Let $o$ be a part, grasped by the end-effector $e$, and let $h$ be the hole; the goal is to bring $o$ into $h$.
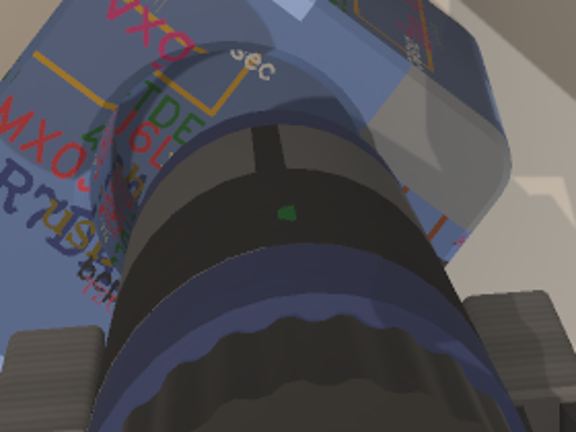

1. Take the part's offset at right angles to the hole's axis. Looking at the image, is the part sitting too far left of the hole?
No
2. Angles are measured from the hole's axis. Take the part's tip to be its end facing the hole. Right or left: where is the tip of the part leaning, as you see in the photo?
left
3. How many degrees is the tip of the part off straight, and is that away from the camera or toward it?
9°, away from the camera
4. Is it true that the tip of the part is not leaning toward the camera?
Yes
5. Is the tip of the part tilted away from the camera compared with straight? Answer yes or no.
yes
